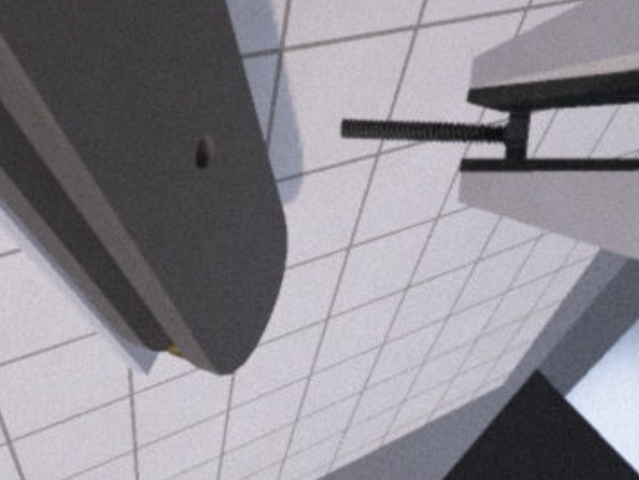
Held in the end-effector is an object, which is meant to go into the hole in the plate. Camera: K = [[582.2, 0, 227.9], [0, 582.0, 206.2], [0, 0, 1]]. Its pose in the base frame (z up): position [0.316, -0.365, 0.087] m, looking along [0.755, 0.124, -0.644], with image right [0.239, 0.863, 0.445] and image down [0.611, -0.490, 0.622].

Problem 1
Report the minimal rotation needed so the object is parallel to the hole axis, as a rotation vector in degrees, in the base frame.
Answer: [4, 3, -2]
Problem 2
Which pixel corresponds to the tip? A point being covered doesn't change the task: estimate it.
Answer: [342, 128]
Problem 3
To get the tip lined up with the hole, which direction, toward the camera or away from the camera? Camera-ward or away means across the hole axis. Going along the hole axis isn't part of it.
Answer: Toward
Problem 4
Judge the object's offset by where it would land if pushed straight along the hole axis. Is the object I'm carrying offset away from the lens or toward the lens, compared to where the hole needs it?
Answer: It's offset away from the lens.
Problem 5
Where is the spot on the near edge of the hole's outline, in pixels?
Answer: [197, 152]
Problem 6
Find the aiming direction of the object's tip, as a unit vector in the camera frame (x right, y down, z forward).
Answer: [-0.89, -0.10, 0.45]
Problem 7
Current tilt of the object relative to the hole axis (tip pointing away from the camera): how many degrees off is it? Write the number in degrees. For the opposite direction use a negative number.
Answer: 0
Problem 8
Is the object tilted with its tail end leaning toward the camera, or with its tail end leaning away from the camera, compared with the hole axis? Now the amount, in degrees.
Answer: 0°
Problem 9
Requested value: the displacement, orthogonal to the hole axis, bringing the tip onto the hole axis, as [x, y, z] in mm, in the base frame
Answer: [-1.8, -8.2, 6.3]
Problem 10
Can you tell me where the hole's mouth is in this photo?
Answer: [204, 153]
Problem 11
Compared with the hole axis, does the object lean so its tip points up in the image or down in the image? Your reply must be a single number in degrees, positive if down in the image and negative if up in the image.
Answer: +6
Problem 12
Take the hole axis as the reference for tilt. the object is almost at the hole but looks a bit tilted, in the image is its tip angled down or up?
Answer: its tip is angled down.
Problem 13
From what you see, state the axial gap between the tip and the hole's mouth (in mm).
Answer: 17.0 mm
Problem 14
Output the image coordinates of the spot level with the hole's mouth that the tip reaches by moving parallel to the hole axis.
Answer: [236, 113]
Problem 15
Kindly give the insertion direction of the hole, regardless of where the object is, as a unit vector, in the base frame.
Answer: [0.00, -0.61, -0.79]
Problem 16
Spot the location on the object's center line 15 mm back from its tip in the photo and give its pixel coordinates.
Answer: [454, 132]
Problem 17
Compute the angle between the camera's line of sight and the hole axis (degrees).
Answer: 61°
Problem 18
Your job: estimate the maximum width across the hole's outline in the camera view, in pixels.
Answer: 31 px
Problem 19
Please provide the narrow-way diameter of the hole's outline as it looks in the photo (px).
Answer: 15 px
